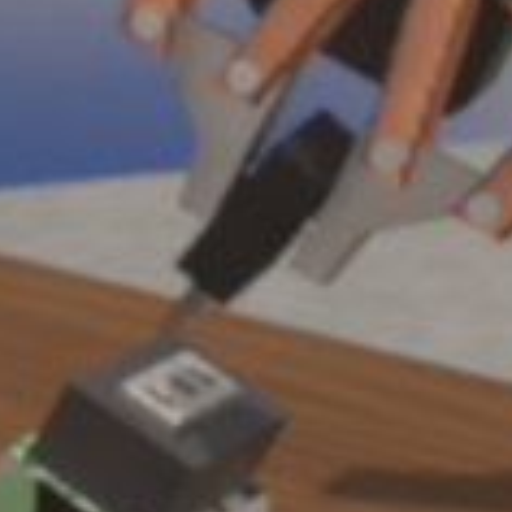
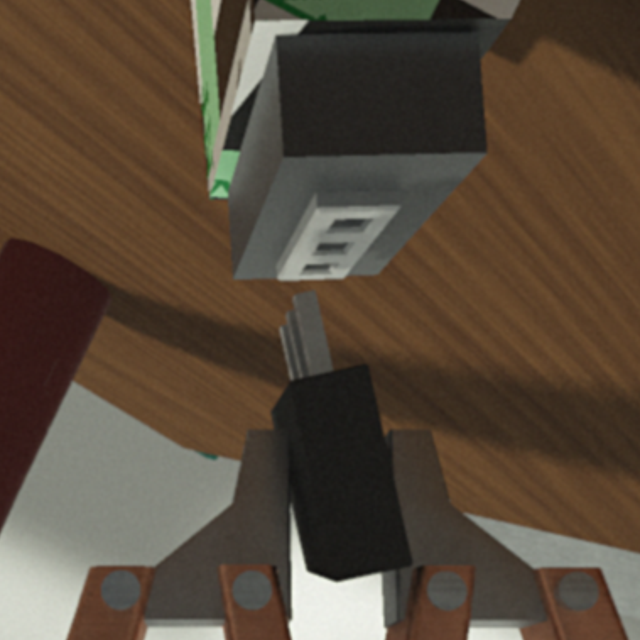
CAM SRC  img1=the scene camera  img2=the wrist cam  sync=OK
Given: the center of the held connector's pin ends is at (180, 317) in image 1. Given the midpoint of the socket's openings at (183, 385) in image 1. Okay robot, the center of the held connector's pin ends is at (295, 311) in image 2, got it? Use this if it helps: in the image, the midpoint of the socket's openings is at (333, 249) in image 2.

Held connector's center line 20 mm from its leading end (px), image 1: (267, 213)
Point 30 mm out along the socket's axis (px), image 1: (289, 205)
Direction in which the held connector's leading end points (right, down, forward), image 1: [-0.62, 0.75, 0.24]
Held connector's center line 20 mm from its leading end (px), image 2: (331, 468)
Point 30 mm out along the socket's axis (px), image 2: (349, 488)
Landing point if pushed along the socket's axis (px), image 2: (291, 249)
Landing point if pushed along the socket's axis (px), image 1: (153, 363)
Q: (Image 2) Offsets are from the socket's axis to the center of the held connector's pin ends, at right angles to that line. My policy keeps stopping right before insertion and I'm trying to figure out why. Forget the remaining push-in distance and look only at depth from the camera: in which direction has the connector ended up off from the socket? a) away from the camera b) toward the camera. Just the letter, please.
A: b
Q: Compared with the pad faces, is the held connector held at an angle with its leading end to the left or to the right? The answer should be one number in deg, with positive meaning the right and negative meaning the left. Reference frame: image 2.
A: -13
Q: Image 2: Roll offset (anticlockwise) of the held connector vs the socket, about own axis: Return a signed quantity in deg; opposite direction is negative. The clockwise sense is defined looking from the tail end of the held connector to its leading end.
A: +5
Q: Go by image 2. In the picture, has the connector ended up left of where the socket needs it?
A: Yes
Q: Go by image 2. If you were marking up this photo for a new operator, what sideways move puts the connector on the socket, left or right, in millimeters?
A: Right, 5.1 mm
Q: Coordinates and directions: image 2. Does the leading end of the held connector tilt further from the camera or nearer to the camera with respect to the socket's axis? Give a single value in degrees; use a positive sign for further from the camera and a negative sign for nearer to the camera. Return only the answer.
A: -3
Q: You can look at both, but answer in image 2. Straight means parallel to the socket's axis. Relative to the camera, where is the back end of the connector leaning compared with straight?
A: Away from the camera
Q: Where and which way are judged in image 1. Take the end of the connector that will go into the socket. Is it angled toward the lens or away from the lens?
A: Away from the lens
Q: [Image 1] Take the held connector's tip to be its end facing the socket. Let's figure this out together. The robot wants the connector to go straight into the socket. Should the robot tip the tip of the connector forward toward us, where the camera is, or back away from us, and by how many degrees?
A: Forward toward us, 3 degrees.
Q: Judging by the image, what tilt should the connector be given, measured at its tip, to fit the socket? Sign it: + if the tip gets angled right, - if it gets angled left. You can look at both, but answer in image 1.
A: 9°
